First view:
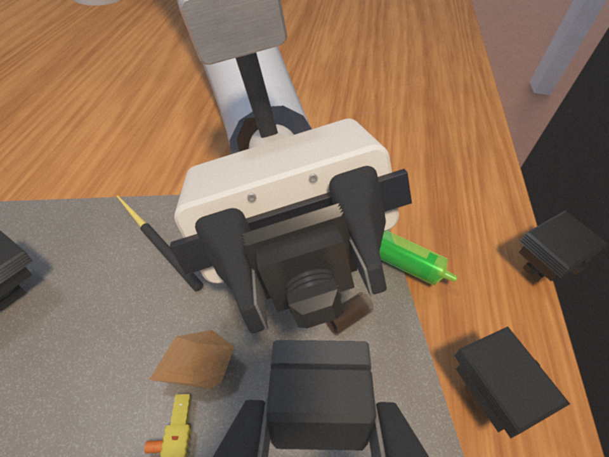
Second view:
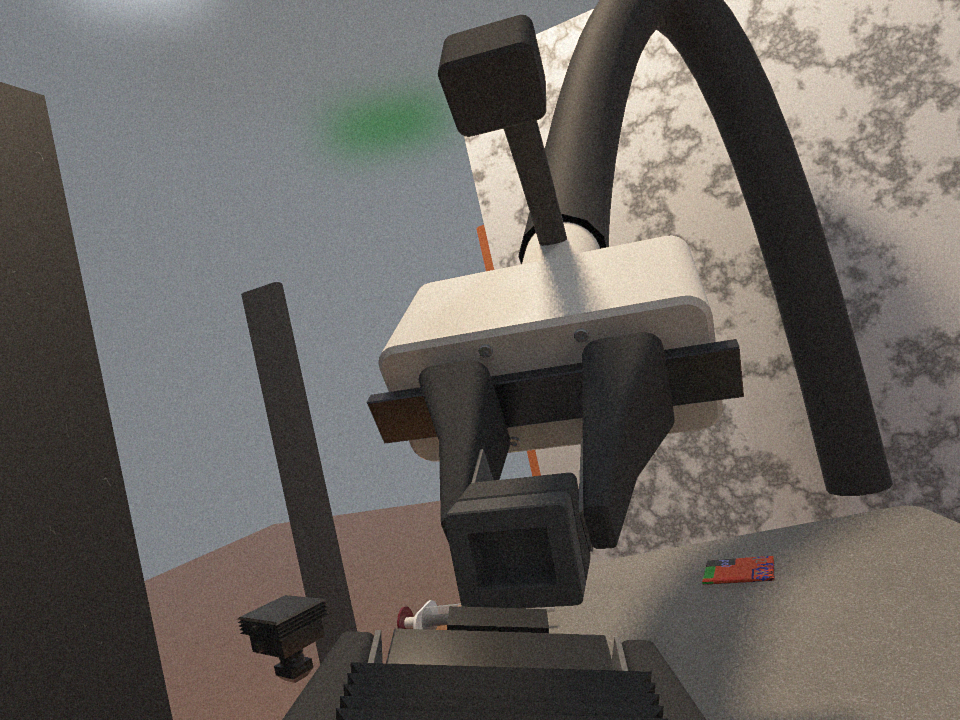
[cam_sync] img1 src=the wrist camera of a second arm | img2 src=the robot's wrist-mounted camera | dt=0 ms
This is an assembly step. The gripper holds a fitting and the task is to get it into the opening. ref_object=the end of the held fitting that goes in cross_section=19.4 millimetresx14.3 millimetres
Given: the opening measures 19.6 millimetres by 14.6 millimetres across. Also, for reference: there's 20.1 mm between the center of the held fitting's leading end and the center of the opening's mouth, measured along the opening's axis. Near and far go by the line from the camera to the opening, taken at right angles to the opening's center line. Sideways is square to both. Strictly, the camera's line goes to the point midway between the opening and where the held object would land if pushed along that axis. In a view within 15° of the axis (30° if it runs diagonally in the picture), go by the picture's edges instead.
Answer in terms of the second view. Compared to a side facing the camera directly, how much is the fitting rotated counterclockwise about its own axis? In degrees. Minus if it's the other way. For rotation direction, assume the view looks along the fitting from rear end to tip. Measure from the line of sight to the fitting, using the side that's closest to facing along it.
-2.2
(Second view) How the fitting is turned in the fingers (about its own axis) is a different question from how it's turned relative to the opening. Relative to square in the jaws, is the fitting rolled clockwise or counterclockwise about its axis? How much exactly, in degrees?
0.1° clockwise
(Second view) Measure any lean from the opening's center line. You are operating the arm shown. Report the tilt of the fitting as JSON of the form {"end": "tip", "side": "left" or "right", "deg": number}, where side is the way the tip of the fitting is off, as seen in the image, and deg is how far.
{"end": "tip", "side": "left", "deg": 13.9}
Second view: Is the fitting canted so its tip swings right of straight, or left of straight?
Left
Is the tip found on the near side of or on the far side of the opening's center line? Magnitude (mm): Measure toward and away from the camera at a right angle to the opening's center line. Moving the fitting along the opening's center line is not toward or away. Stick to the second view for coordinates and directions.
4.2 mm to the far side
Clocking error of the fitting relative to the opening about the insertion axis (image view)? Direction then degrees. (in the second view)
CW 13.2 deg
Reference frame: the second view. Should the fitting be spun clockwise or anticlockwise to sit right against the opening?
anticlockwise
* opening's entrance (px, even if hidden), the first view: (320, 359)
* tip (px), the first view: (319, 317)
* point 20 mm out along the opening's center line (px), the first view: (319, 309)
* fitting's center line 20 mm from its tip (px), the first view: (309, 280)
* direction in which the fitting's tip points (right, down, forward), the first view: [0.20, 0.58, -0.79]
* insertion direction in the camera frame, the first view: [-0.01, 0.68, -0.73]
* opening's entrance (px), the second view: (512, 559)
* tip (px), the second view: (496, 626)
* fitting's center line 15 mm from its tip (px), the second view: (497, 678)
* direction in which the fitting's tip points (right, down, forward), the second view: [0.01, -0.21, 0.98]
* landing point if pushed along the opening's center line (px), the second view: (515, 579)
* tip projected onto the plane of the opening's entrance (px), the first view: (319, 367)
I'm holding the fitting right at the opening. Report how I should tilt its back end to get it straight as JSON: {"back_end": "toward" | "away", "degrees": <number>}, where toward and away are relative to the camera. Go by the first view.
{"back_end": "toward", "degrees": 6.3}
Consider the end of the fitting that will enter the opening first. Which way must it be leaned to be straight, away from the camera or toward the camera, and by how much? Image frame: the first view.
Away from the camera, 6.3°
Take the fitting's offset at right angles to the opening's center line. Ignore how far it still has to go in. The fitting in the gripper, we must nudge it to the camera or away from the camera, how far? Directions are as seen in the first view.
To the camera, 5.0 mm.
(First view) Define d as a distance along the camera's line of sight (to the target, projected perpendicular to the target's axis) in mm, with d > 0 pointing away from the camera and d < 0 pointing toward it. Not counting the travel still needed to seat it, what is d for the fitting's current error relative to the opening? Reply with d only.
5.0
